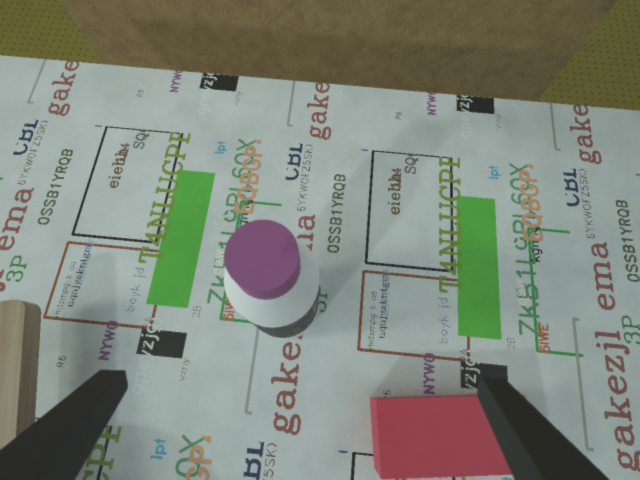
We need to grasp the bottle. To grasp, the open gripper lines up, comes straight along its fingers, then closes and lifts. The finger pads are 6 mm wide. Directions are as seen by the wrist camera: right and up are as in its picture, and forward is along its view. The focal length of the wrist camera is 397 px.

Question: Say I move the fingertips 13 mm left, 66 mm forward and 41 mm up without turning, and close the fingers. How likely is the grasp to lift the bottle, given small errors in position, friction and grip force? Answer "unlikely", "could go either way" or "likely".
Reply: could go either way

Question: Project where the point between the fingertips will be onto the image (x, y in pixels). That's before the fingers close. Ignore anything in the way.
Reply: (277, 221)

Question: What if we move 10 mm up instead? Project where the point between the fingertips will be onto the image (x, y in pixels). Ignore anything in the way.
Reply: (302, 338)

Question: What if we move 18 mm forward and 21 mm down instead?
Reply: (305, 432)

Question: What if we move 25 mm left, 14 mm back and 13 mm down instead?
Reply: (177, 470)

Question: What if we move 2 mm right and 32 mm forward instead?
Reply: (314, 345)

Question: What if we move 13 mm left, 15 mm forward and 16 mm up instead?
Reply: (256, 302)

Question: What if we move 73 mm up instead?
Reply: (302, 73)

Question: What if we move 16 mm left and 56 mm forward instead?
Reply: (266, 328)
